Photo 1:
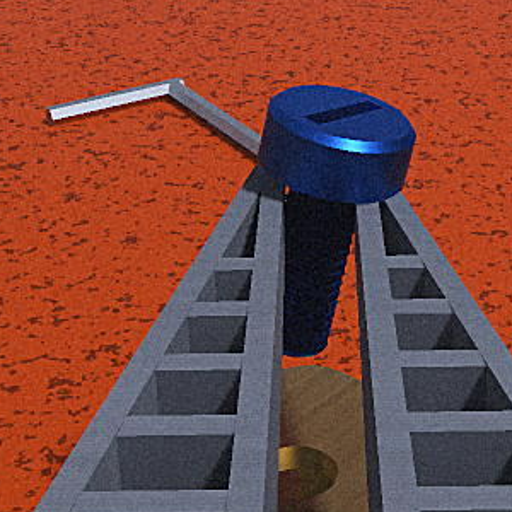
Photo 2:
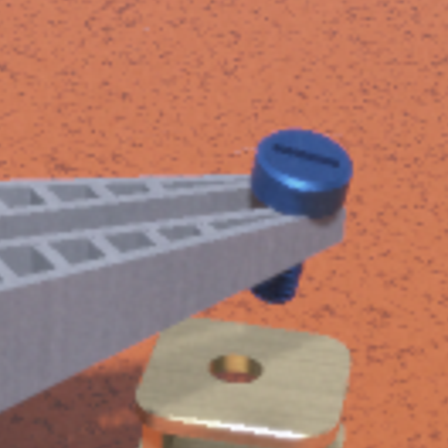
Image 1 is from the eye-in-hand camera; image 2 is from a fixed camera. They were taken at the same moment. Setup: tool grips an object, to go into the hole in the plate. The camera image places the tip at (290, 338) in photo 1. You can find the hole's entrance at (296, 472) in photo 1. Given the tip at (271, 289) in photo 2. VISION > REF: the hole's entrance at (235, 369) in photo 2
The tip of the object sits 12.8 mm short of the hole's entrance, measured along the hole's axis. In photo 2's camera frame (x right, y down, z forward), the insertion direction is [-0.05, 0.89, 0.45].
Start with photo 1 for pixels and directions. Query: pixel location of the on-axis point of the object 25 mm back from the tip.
(340, 128)
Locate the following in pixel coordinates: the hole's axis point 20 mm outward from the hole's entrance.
(292, 310)
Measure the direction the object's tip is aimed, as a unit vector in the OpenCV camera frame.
[-0.21, 0.91, 0.37]
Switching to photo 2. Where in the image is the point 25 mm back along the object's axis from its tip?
(303, 164)
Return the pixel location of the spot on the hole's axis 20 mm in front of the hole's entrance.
(243, 258)
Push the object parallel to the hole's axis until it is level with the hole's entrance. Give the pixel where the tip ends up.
(265, 359)
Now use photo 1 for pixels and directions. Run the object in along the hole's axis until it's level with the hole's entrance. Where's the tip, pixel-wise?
(293, 437)
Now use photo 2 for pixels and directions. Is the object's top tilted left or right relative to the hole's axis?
right
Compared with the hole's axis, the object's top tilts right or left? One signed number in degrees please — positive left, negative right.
-7.6
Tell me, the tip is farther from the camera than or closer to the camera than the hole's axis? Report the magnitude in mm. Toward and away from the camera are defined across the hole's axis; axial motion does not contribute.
farther, 4 mm
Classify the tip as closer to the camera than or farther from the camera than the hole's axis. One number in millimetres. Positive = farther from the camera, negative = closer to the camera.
4
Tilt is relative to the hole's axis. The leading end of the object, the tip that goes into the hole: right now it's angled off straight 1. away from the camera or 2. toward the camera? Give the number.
1
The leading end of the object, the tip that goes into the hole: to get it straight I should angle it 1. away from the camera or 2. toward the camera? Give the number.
2
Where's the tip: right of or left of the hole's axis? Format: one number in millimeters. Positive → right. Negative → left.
5
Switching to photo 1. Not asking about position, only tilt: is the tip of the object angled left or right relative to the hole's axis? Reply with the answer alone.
left
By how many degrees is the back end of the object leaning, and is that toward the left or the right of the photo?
12.6°, toward the right.
